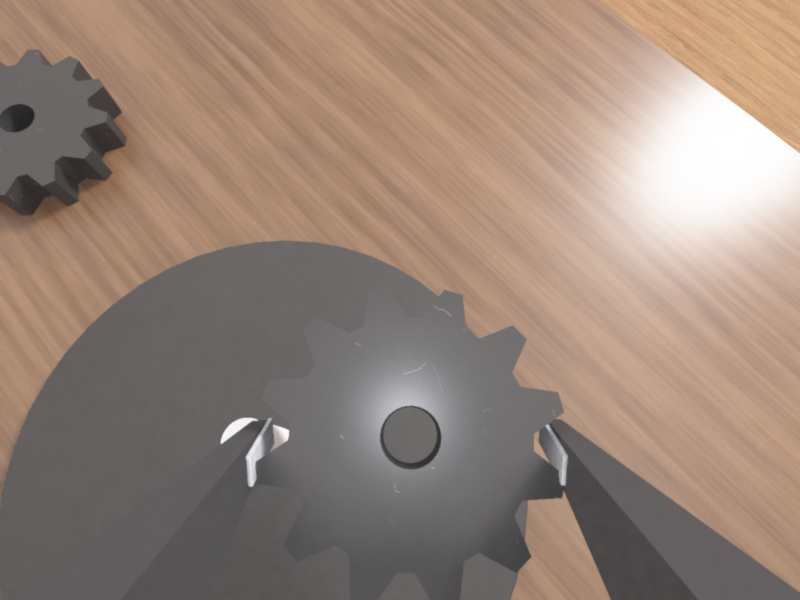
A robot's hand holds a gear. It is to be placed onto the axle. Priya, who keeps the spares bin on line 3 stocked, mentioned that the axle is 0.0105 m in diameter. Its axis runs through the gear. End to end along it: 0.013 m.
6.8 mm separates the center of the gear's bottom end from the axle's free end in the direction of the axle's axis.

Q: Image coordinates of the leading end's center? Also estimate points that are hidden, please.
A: [410, 434]
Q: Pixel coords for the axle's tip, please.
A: [245, 442]
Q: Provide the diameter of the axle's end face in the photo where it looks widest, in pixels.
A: 53
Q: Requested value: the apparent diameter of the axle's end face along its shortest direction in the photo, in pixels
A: 47
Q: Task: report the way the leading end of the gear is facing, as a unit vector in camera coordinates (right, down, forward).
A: [0.01, 0.25, 0.97]
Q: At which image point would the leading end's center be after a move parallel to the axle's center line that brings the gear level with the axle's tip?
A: [408, 436]
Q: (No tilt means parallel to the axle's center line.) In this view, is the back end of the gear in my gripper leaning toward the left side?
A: Yes
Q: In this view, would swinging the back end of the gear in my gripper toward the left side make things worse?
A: Yes
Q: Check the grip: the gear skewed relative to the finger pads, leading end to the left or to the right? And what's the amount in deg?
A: 0°
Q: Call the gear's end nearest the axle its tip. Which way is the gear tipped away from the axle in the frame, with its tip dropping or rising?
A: rising
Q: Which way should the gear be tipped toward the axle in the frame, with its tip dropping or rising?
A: dropping
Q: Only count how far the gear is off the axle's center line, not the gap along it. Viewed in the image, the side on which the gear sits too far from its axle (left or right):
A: Right
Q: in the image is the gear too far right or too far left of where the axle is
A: too far right
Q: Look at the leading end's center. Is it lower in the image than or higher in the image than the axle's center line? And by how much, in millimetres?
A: 1.5 mm higher
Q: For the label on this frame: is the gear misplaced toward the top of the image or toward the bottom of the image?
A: Top
